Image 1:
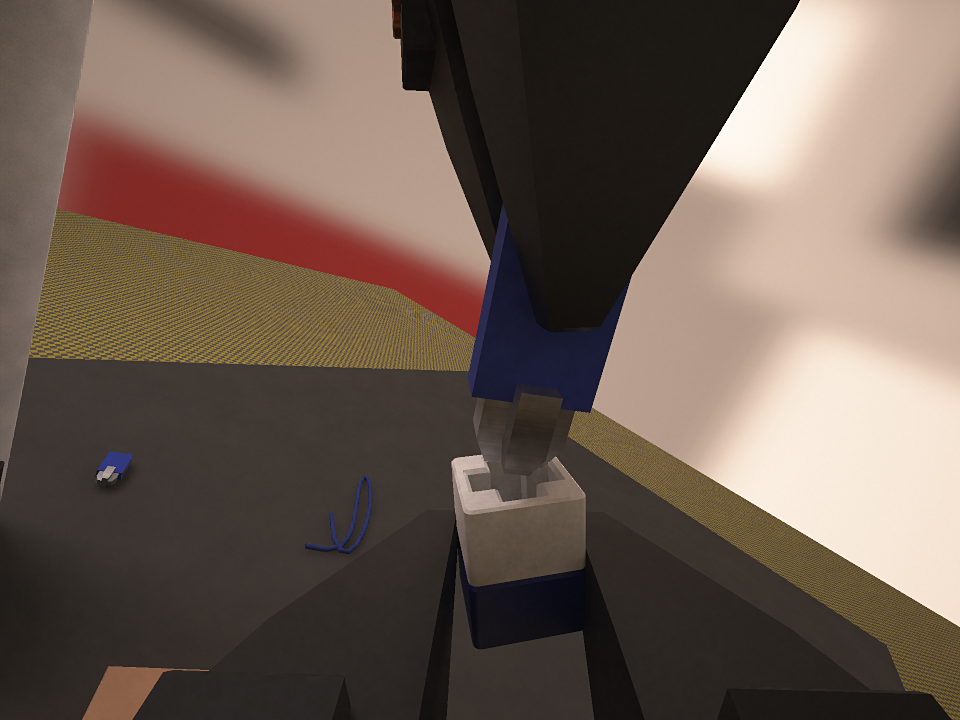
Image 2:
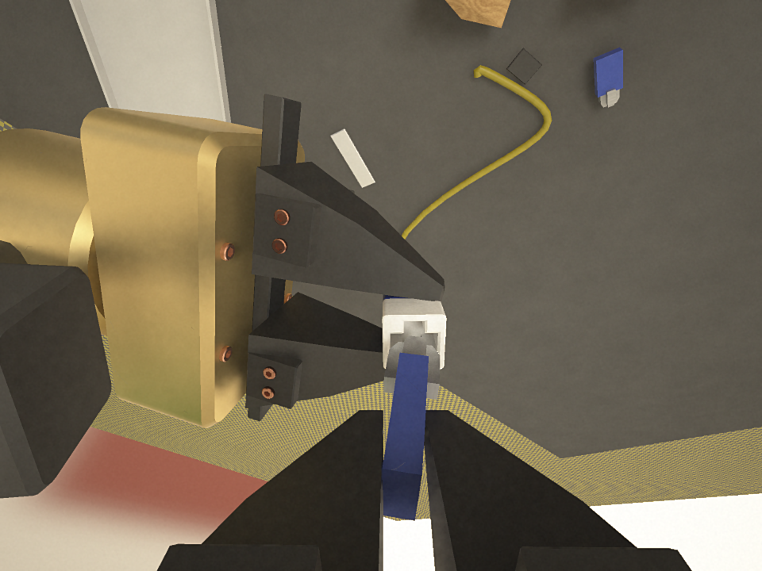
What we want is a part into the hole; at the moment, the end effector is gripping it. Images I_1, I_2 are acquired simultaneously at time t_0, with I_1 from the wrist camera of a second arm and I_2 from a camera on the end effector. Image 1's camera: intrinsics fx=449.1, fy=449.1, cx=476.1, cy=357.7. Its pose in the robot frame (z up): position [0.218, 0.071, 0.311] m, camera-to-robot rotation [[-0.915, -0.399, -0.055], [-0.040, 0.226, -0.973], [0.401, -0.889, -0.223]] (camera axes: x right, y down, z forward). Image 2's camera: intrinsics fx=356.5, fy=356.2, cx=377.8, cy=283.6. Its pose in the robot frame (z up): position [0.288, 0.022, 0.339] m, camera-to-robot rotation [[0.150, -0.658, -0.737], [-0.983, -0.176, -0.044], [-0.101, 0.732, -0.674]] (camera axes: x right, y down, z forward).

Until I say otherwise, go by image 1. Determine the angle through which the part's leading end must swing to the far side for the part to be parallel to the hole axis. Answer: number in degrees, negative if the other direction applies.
-5.2
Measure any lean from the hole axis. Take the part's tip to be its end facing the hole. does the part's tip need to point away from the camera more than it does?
no
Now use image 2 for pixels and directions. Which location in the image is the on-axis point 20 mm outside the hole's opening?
(420, 386)
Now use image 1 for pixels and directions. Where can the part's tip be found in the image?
(511, 457)
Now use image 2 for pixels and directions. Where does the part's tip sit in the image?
(414, 348)
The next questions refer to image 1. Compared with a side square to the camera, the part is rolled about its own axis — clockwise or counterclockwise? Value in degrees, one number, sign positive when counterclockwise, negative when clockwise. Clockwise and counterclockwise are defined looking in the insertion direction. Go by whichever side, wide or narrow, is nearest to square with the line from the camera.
17.2
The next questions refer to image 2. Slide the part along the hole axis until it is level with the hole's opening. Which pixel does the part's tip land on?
(414, 343)
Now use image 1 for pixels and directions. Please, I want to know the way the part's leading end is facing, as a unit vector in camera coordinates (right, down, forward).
[-0.19, 0.93, 0.32]
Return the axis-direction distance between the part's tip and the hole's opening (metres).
0.003
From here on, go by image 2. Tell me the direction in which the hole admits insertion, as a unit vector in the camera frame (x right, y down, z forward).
[0.02, -0.36, 0.93]
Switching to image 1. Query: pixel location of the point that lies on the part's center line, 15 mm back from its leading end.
(533, 371)
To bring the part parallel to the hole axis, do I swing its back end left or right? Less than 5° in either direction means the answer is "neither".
left
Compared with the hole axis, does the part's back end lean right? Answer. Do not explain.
yes
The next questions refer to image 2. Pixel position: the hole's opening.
(414, 343)
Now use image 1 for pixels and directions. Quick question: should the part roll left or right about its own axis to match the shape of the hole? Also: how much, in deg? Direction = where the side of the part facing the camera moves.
3.2° right
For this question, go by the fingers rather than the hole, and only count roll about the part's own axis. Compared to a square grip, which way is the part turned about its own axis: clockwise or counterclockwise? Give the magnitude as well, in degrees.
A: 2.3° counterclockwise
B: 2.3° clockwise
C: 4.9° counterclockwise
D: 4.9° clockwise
B
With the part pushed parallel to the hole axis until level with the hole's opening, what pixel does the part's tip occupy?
(512, 474)
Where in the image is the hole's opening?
(512, 474)
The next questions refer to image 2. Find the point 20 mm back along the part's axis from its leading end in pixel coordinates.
(408, 408)
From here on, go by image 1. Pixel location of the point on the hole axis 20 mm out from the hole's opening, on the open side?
(507, 353)
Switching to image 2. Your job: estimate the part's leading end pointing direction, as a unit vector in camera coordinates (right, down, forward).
[0.16, -0.55, 0.82]
